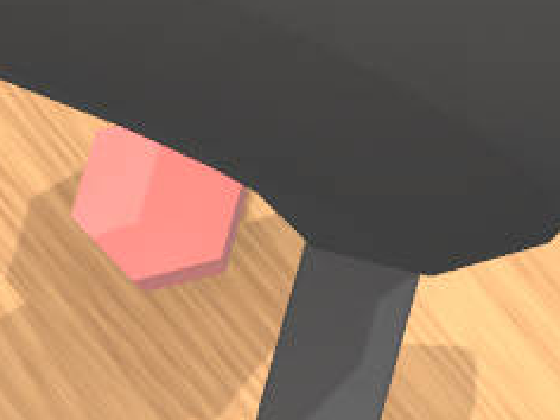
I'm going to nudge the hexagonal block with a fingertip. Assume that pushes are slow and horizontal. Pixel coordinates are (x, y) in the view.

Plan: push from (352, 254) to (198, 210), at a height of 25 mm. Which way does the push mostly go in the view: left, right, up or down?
left

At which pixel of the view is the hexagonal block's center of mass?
(162, 203)

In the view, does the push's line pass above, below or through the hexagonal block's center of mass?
Through it

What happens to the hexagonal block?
It slides along with almost no turn.
